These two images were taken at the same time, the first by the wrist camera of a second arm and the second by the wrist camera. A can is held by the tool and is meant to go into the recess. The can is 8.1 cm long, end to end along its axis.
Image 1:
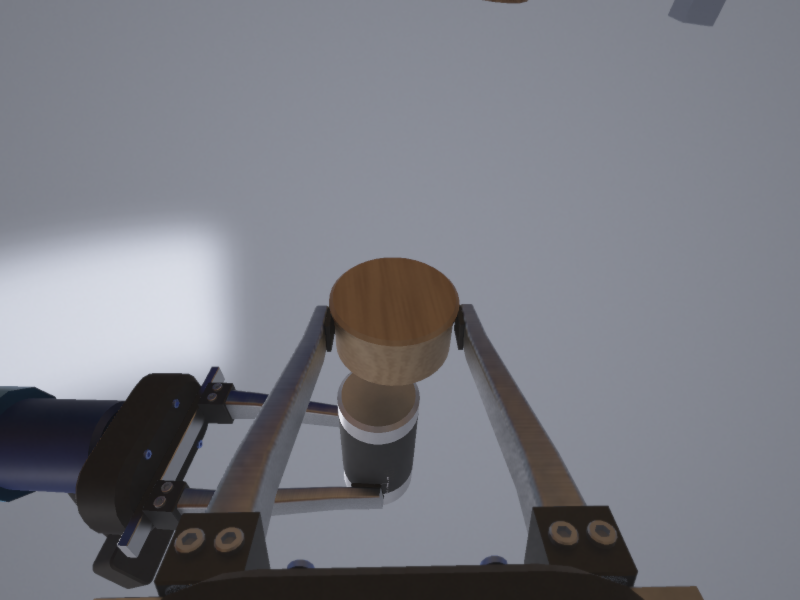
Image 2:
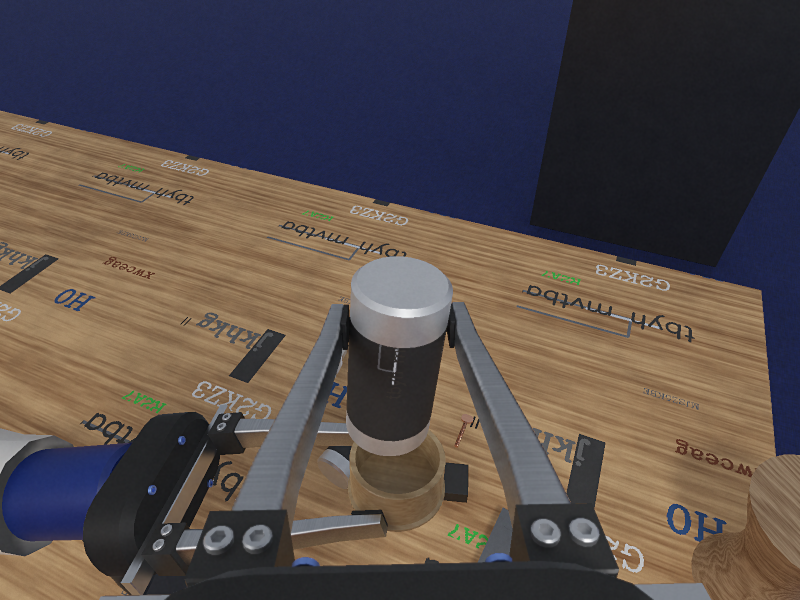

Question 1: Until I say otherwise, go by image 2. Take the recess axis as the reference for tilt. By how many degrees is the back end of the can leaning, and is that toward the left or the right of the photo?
3°, toward the right.
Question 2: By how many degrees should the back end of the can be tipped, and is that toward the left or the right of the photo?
3°, toward the left.
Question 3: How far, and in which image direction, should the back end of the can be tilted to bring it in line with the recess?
3° to the left
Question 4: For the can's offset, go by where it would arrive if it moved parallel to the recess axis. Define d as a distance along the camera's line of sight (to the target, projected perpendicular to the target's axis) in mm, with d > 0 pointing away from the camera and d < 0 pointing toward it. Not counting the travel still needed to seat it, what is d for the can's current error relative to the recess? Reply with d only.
-5.3
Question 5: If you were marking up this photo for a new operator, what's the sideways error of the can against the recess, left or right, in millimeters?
Left, 5.4 mm
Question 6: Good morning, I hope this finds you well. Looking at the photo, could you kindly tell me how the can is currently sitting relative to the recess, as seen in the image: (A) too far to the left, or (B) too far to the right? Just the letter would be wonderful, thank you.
A
